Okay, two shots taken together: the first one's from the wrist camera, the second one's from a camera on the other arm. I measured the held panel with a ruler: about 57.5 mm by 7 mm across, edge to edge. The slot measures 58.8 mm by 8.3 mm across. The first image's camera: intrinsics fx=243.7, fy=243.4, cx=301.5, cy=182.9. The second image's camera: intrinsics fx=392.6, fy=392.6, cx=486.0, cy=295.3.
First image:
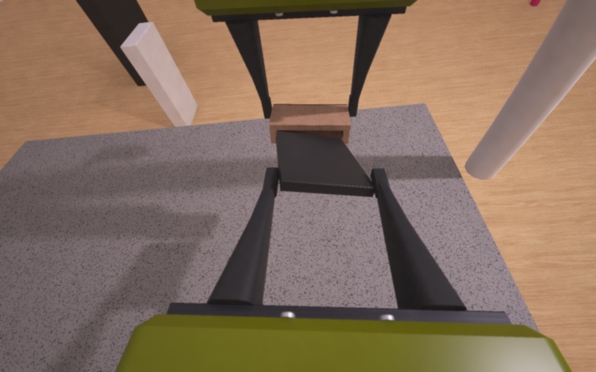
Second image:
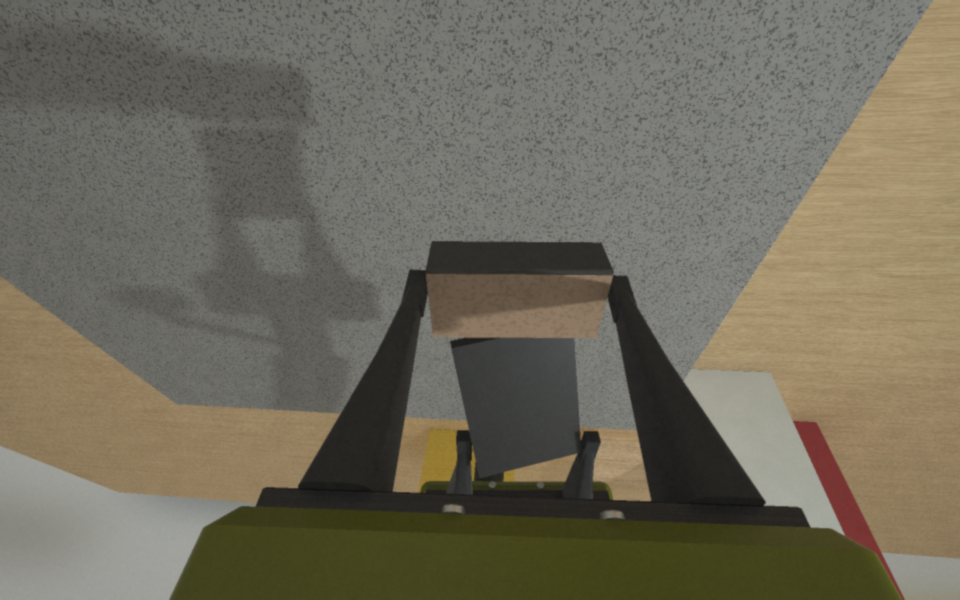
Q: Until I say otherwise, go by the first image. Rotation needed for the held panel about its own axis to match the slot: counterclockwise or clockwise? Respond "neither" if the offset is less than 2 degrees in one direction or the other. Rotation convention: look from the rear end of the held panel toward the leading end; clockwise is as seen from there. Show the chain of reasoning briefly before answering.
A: Across its leading end, its midline runs from (276, 134) to (340, 141)
Matched to the slot, that would run from (275, 140) to (340, 136)
So it's rolled about 11° clockwise
Answer: counterclockwise

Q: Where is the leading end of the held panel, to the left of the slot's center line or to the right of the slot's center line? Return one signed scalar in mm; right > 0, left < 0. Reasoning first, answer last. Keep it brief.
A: Leading end at (308, 138), slot at (309, 134)
Gap along the axis ≈ 5.7 mm
Pushed straight in, it lands at (308, 134)
Its miss has a component of 0.7 px left
Scale that way ≈ 1.12 px/mm
Offset = 0.7 / 1.12 = 0.6 mm
Answer: -0.6

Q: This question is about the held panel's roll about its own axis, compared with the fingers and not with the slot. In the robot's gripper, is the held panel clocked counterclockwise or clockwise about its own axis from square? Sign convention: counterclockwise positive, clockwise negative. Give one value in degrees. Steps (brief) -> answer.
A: Across its leading end, its midline runs from (276, 134) to (340, 141)
Square in the fingers, that would run from (275, 140) to (340, 136)
So it's rolled about 10° clockwise
Answer: -10

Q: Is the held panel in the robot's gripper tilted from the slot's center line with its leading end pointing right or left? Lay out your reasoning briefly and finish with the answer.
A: Leading end at (308, 138)
50 mm back along its center line: (319, 164)
If it were straight, that would be at (308, 178)
The difference has a component of 10.7 px right
At about 1.39 px/mm, that's 10.7 / 1.39 = 7.7 mm
Its rear end leans asin(7.7 / 50) = 9° that way, so its leading end points left
Answer: left

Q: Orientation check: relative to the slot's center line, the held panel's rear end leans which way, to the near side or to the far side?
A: near side

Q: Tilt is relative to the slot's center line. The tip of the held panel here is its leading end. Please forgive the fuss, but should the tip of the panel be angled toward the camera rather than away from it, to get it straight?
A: Yes

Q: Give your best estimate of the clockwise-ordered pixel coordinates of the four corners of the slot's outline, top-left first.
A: (276, 130), (343, 130), (342, 138), (277, 138)

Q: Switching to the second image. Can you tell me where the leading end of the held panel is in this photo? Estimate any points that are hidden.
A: (511, 331)

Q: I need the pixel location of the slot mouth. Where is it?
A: (513, 322)

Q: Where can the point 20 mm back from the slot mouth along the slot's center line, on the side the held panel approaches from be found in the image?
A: (511, 352)

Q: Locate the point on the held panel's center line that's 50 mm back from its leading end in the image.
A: (523, 414)

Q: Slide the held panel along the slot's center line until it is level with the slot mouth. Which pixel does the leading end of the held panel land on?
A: (512, 322)

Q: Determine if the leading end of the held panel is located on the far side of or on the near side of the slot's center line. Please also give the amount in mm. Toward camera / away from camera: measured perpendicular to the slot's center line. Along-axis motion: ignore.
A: near side, 0.1 mm
